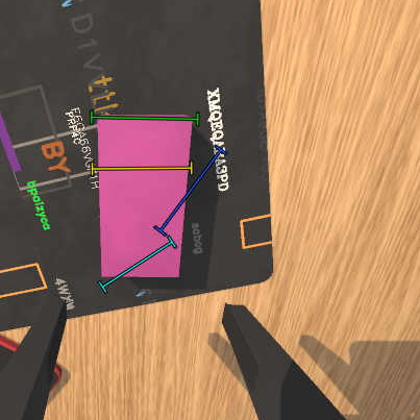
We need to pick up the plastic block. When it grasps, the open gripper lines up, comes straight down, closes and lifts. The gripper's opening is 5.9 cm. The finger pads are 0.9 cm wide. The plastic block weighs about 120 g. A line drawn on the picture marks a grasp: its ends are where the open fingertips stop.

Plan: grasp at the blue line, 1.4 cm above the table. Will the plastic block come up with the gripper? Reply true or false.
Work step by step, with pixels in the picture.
Open fingertips: (160, 230) and (220, 150)
Way in: a finger hits the plastic block at (168, 244).
Answer: false
